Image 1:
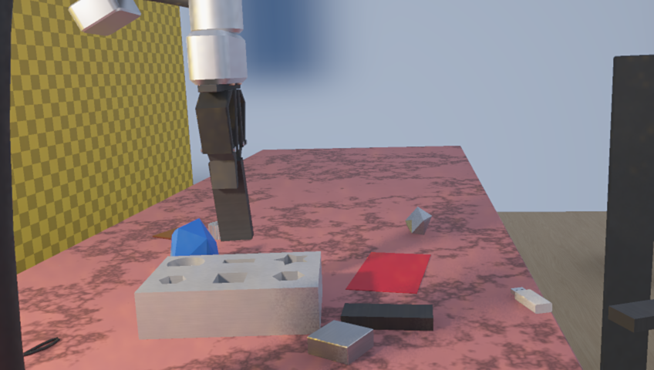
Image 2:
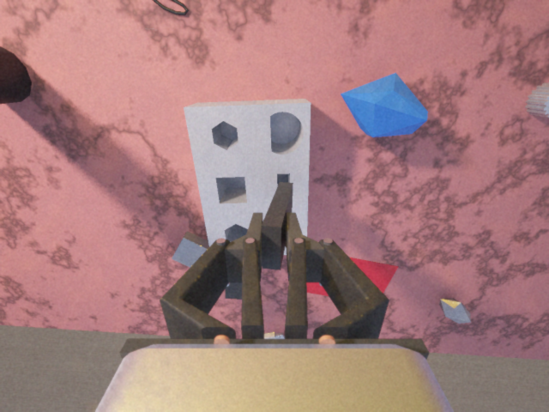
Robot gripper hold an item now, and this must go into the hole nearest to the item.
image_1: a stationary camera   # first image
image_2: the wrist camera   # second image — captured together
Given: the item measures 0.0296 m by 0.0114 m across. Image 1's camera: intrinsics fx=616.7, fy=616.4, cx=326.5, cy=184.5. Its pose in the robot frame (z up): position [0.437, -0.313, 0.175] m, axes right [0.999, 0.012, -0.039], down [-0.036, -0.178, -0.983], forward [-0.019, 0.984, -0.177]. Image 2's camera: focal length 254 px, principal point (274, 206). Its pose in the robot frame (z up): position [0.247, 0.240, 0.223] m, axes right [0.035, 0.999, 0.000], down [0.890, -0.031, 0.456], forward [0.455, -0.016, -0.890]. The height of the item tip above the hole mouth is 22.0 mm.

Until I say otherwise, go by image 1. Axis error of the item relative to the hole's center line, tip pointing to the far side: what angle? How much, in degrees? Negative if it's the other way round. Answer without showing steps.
8
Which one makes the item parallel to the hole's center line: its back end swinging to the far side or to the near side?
Far side
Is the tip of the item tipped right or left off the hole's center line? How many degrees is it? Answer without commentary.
5° right
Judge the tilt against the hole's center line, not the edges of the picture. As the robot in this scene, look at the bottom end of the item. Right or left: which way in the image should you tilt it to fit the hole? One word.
left
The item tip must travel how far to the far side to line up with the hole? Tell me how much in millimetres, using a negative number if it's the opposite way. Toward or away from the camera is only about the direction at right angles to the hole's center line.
-1.2
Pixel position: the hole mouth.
(239, 260)
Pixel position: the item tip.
(237, 238)
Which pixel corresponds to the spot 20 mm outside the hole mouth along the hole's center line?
(237, 240)
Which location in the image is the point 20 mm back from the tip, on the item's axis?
(234, 218)
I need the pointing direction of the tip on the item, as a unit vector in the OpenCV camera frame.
[0.09, 0.94, 0.32]
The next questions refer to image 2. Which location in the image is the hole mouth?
(283, 188)
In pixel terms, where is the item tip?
(285, 198)
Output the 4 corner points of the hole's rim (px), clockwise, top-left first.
(276, 174), (289, 173), (290, 203), (277, 203)
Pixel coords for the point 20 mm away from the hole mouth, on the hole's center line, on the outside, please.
(284, 198)
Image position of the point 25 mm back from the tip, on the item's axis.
(282, 211)
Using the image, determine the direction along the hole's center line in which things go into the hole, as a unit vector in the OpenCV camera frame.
[0.00, -0.46, 0.89]
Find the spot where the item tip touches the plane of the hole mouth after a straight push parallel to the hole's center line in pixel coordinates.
(284, 188)
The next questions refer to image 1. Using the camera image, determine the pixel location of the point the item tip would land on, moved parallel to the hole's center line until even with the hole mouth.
(239, 260)
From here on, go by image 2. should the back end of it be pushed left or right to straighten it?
right
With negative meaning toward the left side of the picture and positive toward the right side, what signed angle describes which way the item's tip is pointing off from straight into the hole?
+9°
